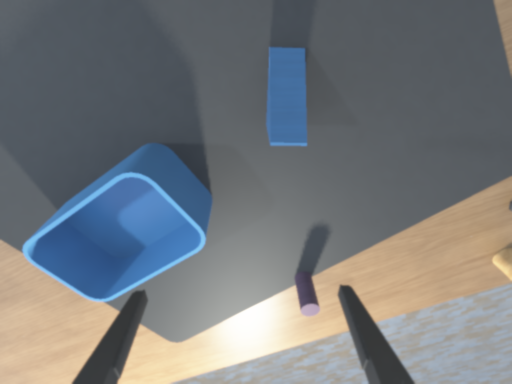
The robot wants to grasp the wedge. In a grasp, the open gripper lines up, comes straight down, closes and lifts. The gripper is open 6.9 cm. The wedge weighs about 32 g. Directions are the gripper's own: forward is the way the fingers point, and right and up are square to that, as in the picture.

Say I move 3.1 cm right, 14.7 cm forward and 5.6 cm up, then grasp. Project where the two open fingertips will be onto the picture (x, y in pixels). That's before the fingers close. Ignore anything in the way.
[238, 68] and [334, 68]

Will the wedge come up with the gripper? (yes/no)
yes

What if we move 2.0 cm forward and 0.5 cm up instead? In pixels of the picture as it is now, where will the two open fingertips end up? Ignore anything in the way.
[159, 246] and [326, 242]

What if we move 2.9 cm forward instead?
[166, 240] and [320, 237]

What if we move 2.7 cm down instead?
[160, 339] and [328, 333]

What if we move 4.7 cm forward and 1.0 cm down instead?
[178, 232] and [310, 229]
